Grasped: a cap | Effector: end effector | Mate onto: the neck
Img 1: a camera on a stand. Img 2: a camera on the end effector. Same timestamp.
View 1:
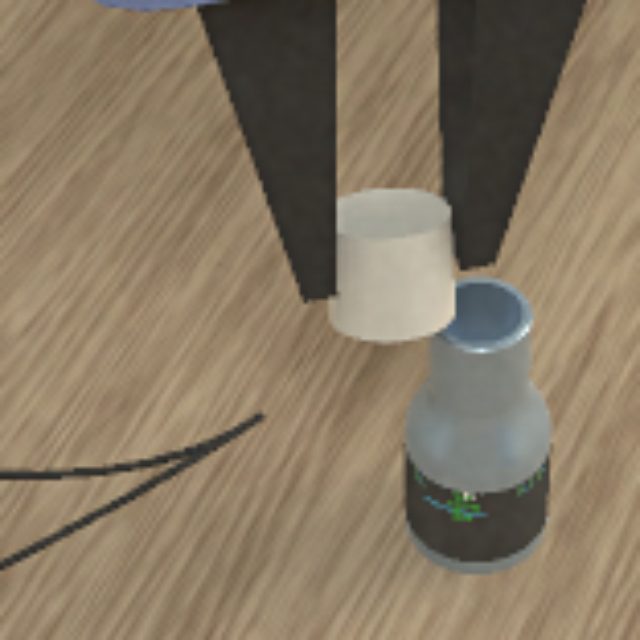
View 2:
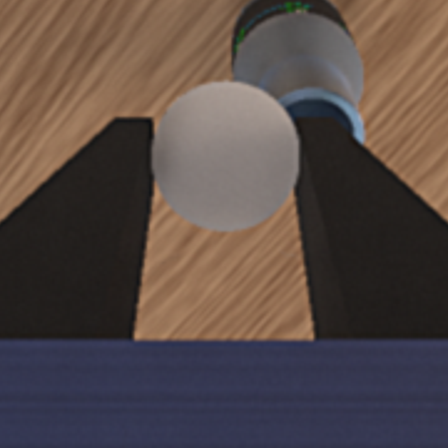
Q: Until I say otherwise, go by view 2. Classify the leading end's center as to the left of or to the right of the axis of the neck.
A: Left
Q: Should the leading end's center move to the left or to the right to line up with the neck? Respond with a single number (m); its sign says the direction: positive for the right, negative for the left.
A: +0.0173
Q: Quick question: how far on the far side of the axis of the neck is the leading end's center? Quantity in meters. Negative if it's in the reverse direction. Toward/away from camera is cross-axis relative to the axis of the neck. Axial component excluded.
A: -0.0021
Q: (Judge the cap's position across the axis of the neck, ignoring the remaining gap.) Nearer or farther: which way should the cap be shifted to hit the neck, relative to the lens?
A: Farther
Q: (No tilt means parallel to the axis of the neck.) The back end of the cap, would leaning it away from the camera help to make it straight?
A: Yes
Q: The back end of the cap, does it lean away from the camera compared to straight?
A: No
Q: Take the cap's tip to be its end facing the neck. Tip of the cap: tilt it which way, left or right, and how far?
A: 5° to the right
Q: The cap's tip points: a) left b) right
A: a
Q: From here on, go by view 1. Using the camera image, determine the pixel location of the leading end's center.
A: (392, 315)
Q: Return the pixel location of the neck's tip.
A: (480, 312)
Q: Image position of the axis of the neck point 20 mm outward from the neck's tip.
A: (482, 237)
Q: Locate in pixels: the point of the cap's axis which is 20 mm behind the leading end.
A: (387, 217)
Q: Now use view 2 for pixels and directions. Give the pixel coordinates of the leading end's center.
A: (219, 147)
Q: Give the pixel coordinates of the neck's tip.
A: (312, 138)
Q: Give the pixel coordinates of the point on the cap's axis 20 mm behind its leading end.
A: (225, 155)
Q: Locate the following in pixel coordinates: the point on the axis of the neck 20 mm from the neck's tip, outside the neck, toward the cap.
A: (323, 186)
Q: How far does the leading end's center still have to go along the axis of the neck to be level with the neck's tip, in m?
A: 0.0042 m
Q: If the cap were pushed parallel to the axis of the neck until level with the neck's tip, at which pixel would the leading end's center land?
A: (219, 137)
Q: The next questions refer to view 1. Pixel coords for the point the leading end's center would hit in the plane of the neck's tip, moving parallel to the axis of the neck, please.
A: (392, 330)
